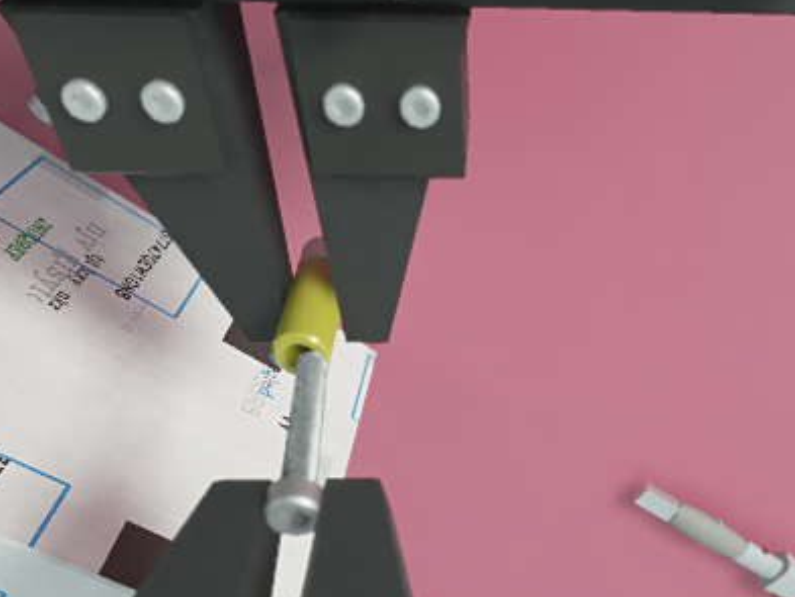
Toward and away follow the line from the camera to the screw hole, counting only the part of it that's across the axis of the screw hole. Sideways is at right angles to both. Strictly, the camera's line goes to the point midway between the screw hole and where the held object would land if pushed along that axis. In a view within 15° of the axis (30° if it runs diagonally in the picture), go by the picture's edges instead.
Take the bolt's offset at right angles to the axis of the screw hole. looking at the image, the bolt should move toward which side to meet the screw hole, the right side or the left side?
the left side
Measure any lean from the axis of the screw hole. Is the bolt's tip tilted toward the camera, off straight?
No.
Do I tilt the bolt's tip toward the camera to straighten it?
Yes.
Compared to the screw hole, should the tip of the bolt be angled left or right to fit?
Right.
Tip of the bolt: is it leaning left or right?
Left.
